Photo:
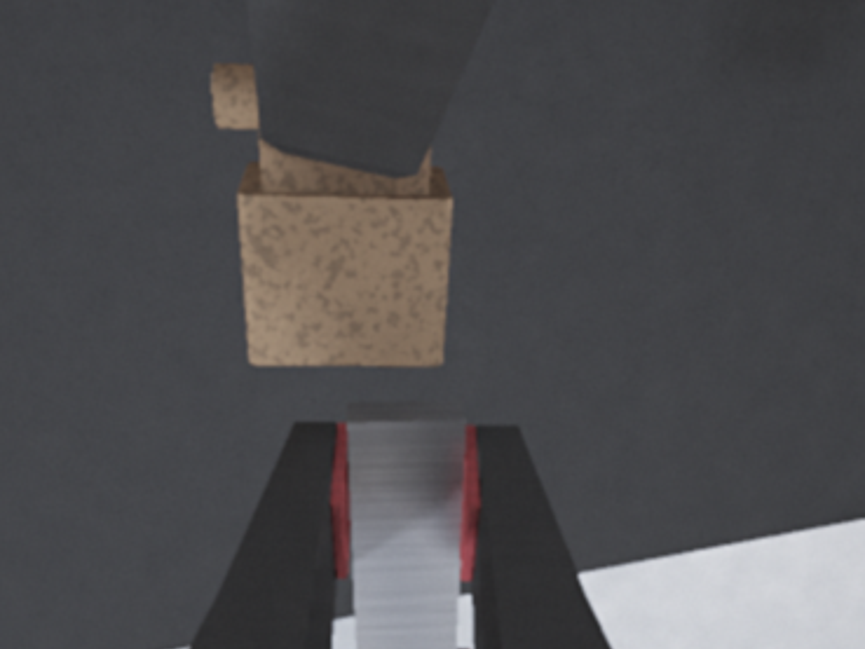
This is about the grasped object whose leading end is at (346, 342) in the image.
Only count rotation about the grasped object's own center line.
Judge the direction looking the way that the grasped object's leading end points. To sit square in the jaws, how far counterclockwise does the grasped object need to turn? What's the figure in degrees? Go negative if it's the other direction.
-5
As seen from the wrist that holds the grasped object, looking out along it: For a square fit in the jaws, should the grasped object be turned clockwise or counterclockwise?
Clockwise
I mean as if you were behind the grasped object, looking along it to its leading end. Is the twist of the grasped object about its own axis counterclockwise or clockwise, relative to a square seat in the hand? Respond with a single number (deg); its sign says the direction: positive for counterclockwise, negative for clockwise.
5
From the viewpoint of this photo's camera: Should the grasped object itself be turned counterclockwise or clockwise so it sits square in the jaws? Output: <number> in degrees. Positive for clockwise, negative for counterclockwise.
5
